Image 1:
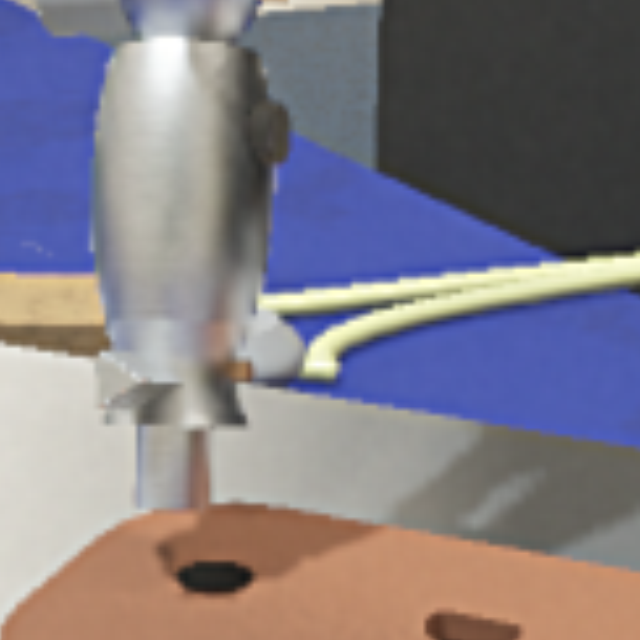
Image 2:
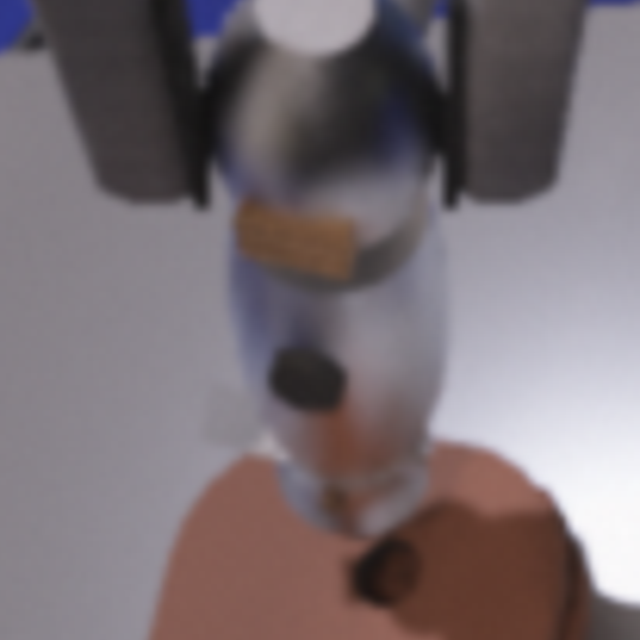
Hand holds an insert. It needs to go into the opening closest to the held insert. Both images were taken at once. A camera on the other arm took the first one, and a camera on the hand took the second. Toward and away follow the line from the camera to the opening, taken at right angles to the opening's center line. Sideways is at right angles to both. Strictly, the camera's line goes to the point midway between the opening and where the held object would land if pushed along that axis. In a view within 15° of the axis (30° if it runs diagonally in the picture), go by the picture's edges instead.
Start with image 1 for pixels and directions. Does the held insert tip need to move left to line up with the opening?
no
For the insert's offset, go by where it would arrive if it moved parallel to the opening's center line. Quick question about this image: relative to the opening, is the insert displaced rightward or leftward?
It's displaced leftward.
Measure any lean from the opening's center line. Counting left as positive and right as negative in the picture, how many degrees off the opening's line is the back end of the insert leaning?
-2°
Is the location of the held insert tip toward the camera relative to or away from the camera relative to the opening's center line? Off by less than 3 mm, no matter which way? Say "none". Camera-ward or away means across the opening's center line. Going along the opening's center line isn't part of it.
none
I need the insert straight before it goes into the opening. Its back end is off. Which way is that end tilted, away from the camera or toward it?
Away from the camera.
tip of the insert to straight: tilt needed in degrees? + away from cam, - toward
+21°
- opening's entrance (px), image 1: (214, 577)
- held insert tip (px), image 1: (172, 509)
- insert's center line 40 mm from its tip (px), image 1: (186, 91)
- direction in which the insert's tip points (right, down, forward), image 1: [-0.03, 1.00, -0.02]
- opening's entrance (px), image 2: (386, 572)
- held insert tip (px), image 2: (357, 508)
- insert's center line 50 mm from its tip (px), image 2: (326, 146)
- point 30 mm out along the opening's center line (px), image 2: (248, 437)
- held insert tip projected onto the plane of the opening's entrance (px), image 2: (384, 536)
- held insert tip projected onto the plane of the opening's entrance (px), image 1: (173, 574)
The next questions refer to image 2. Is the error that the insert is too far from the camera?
Yes
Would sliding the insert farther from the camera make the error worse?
Yes
